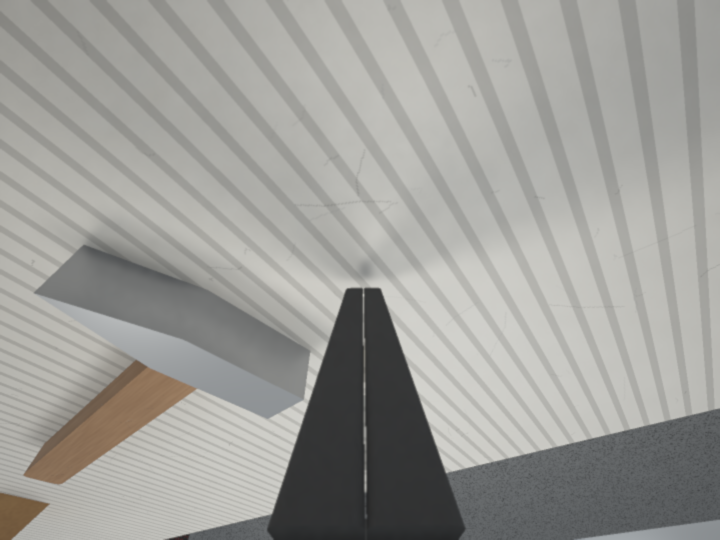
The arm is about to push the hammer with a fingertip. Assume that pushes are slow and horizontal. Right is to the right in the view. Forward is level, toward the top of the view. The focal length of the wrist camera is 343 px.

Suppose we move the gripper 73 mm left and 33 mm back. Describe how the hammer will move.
It slides along with almost no turn.
